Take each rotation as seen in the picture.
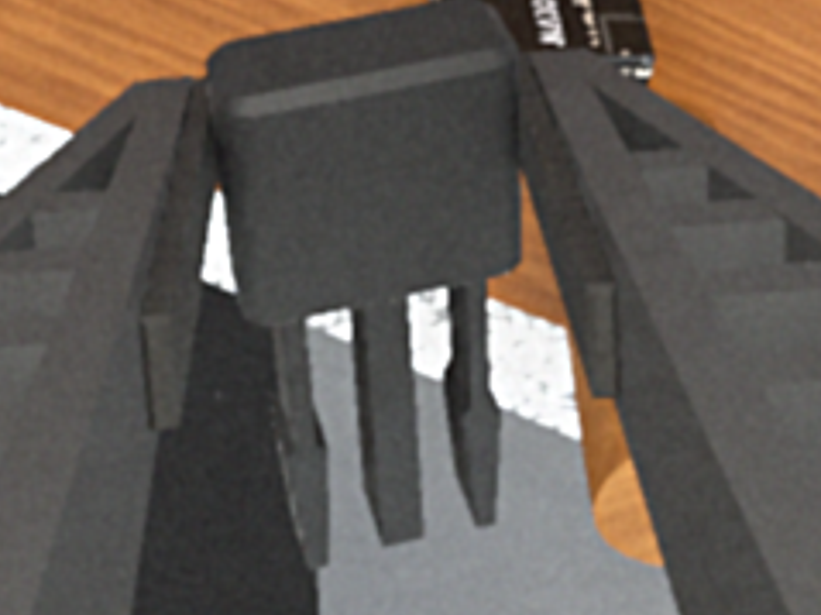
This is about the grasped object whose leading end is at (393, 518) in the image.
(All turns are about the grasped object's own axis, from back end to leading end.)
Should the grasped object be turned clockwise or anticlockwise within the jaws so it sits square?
Clockwise
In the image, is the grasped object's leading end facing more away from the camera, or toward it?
Away
